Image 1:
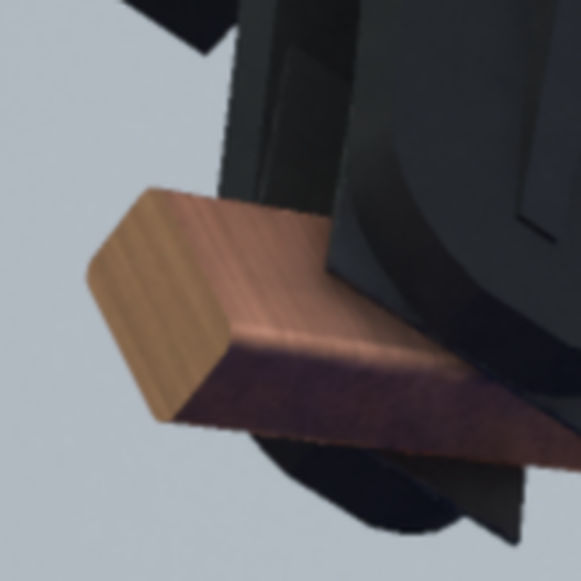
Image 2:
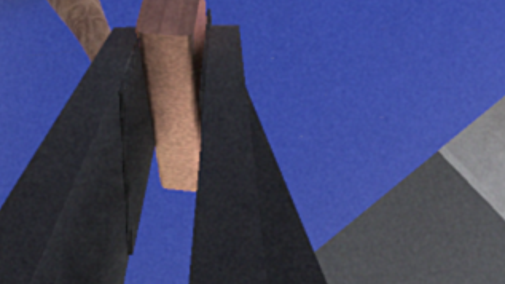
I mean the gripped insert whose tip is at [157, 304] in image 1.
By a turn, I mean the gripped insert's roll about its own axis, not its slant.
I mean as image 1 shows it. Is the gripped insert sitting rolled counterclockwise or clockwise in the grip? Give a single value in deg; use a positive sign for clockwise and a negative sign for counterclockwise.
-6.7
